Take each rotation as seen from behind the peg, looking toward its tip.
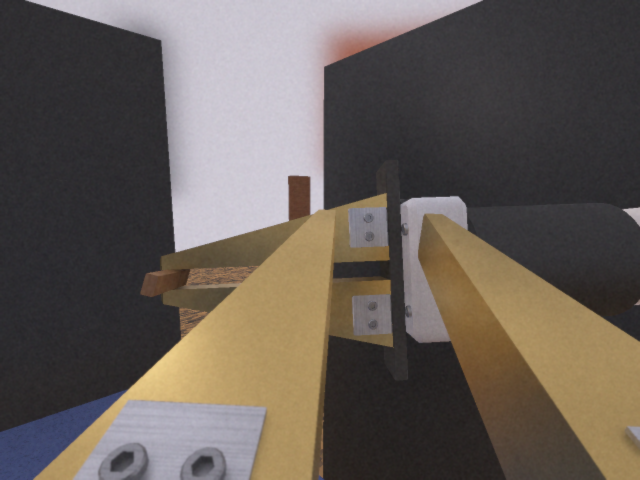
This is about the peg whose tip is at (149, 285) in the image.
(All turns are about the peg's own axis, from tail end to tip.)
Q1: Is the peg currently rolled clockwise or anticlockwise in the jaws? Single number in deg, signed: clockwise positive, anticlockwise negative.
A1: -18
